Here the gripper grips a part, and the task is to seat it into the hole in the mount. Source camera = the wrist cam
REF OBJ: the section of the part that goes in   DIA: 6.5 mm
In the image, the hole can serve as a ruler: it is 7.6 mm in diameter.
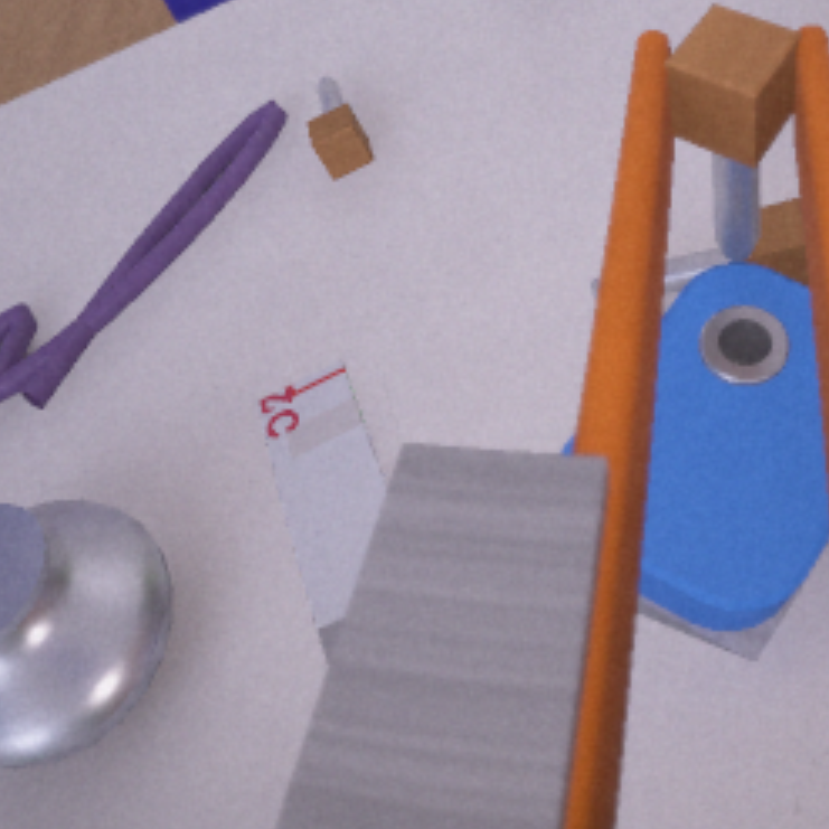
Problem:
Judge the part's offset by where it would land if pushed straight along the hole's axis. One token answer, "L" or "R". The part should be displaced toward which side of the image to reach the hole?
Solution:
R

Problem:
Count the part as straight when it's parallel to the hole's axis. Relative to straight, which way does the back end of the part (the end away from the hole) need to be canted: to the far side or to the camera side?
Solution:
Camera side

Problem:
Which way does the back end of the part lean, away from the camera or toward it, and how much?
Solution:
Away from the camera, 2 degrees.

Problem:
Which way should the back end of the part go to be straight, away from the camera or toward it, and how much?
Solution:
Toward the camera, 2 degrees.

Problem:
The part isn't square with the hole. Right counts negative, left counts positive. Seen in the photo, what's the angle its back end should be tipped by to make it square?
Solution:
-8°

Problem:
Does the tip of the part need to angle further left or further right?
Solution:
Further left

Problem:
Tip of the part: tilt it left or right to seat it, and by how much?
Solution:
Left by 8°

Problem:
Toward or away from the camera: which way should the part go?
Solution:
Toward the camera

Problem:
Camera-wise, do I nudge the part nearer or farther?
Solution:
nearer

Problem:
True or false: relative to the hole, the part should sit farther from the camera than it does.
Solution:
False
